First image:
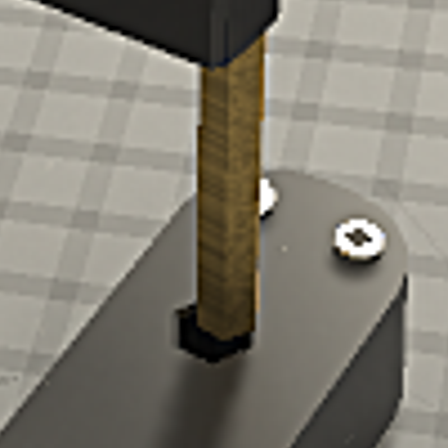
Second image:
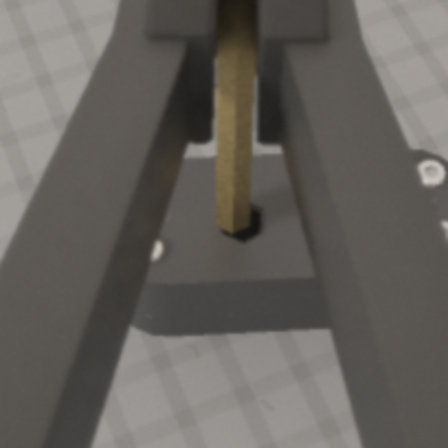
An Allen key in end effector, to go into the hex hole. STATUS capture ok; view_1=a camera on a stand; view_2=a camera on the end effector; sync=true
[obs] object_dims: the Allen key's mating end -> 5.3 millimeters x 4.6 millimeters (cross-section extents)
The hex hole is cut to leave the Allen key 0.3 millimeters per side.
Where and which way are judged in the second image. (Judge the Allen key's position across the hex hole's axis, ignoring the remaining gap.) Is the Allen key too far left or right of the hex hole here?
left
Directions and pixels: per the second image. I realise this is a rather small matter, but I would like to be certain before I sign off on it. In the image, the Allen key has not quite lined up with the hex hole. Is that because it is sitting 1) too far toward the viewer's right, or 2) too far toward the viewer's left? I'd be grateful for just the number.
2
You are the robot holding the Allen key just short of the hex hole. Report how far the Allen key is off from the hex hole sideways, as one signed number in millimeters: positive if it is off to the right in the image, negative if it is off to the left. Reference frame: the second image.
-1.5 mm
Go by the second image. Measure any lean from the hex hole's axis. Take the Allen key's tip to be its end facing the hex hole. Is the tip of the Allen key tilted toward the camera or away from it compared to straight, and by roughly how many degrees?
Toward the camera, 2°
